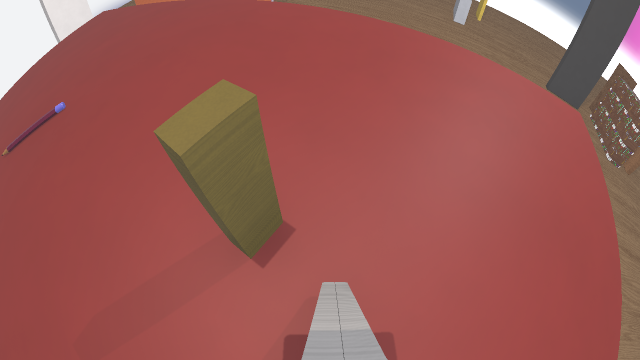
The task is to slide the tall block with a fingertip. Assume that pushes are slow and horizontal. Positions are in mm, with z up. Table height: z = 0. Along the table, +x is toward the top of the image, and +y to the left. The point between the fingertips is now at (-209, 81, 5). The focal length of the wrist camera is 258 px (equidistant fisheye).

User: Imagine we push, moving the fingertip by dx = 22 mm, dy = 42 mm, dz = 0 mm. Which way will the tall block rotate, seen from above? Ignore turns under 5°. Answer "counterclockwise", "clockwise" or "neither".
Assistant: clockwise

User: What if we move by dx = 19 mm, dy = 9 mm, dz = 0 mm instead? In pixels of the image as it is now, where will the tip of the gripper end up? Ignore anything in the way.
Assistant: (314, 248)

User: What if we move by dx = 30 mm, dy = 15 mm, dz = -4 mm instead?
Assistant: (304, 230)

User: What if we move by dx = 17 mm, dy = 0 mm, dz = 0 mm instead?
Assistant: (333, 251)

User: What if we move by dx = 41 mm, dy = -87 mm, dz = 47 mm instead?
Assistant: (519, 159)
